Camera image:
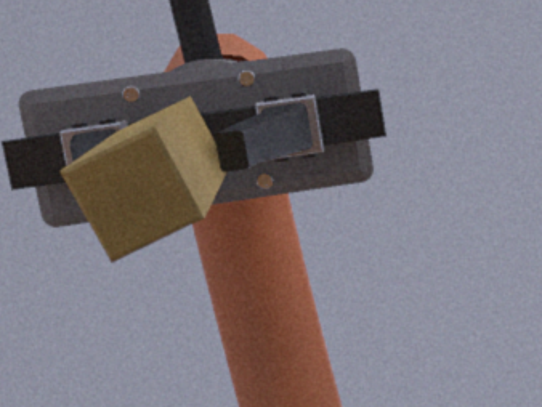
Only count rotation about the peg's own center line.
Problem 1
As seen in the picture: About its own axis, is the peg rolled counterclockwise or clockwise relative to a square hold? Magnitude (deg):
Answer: Counterclockwise, 18°

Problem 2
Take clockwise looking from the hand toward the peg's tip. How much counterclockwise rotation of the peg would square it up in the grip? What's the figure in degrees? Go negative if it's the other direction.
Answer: 18

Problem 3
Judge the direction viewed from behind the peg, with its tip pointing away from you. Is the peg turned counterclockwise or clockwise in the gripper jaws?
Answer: Clockwise
